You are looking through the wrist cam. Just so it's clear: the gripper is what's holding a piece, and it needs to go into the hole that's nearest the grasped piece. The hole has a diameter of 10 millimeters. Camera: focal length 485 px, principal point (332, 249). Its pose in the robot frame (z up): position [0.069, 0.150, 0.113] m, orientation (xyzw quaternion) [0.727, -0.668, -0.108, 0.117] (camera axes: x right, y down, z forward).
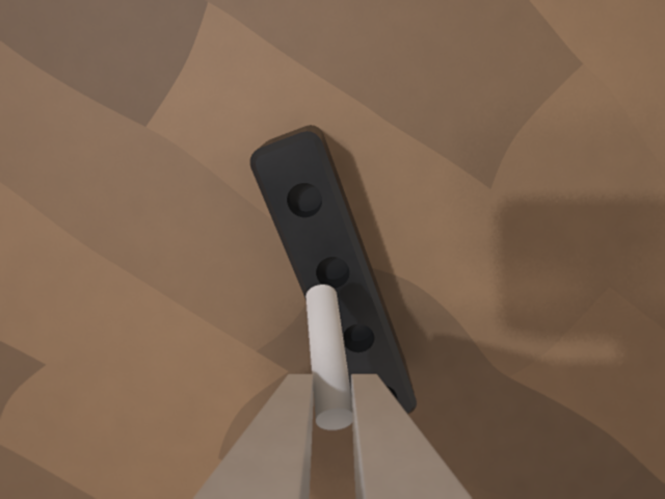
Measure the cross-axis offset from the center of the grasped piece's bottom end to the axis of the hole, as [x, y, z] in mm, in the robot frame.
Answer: [-1.1, -3.0, 0.0]
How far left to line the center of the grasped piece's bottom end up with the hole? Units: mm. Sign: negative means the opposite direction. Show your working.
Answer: Tip at (321, 296), hole at (332, 272)
Gap along the axis ≈ 20.0 mm
Pushed straight in, it lands at (322, 268)
Its miss has a component of 10.1 px left
Scale that way ≈ 3.41 px/mm
Offset = 10.1 / 3.41 = 3.0 mm
So: -3.0
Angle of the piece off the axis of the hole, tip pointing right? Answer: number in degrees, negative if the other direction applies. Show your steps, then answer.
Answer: Tip at (321, 296)
30 mm back along its center line: (332, 398)
If it were straight, that would be at (317, 358)
The difference has a component of 15.9 px right
At about 4.98 px/mm, that's 15.9 / 4.98 = 3.2 mm
Its back end leans asin(3.2 / 30) = 6° that way, so its tip points left
So: -6
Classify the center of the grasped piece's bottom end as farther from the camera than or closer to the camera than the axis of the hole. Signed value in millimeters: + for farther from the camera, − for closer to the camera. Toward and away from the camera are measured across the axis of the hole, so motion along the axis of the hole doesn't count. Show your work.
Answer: Tip at (321, 296), hole at (332, 272)
Gap along the axis ≈ 20.0 mm
Pushed straight in, it lands at (322, 268)
Its miss has a component of 4.1 px closer to the camera
Scale that way ≈ 3.19 px/mm
Offset = 4.1 / 3.19 = 1.3 mm
So: -1.3
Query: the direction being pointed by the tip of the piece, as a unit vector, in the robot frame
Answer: [0.34, 0.13, -0.93]
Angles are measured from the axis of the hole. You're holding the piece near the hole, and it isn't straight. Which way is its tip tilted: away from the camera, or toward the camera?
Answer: toward
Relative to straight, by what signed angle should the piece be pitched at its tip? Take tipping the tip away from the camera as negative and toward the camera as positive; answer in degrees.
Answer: -21°
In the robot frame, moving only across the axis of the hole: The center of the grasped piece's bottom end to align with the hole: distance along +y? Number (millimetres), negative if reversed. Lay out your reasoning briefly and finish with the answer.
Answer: Move right ≈ 3.0 mm, along [0.06, -1.00, 0.00]
Move farther from the camera ≈ 1.3 mm, along [-1.00, -0.06, 0.00]
y: 3.0 × -1.0 + 1.3 × -0.06 = -3.1 mm
So: -3.1
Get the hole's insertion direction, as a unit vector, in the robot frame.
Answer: [0.00, 0.00, -1.00]
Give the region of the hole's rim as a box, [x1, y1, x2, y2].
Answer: [315, 256, 349, 288]
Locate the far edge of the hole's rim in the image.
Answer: (332, 288)
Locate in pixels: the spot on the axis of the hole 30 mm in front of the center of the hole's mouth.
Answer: (332, 318)
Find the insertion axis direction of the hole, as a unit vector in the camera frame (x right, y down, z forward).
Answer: [0.00, -0.31, 0.95]
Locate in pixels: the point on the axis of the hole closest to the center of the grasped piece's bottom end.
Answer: (332, 301)
